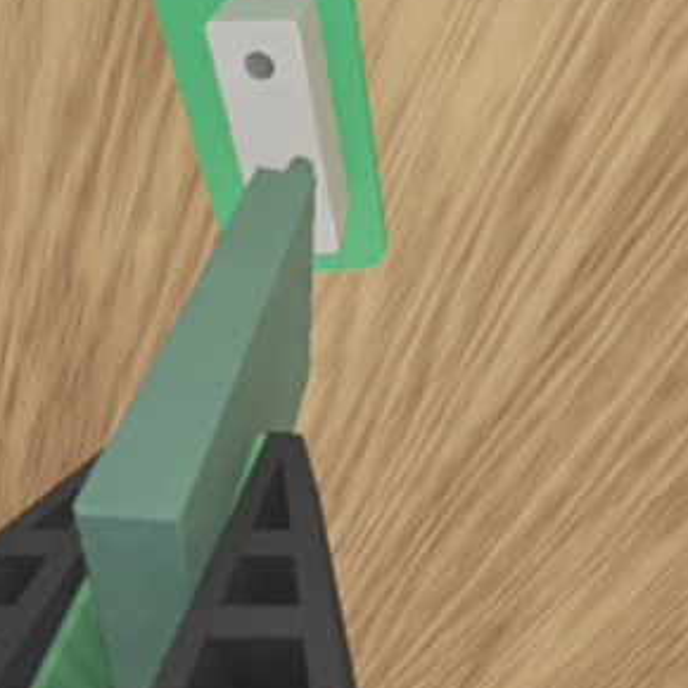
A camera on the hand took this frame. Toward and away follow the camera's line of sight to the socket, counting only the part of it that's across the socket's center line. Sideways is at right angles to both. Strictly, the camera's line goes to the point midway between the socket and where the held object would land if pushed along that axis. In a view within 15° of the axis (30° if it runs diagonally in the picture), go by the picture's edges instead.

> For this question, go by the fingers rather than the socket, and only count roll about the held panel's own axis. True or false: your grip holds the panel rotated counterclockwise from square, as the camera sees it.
False
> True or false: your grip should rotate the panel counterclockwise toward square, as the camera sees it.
True
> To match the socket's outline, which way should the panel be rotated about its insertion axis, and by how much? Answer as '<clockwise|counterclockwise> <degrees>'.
counterclockwise 11
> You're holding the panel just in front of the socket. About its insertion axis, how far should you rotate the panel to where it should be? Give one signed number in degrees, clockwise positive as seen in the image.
-11°
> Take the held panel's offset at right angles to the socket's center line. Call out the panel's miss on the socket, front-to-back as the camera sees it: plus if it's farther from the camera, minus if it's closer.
+11 mm
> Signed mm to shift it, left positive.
8 mm
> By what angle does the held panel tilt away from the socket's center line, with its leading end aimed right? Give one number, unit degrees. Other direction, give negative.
2
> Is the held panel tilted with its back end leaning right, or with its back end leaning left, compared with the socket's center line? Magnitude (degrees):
2 degrees left
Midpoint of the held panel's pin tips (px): [300, 241]
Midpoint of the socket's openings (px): [277, 150]
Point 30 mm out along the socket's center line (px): [233, 255]
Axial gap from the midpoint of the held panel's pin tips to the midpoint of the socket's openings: 7 mm
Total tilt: 2 degrees
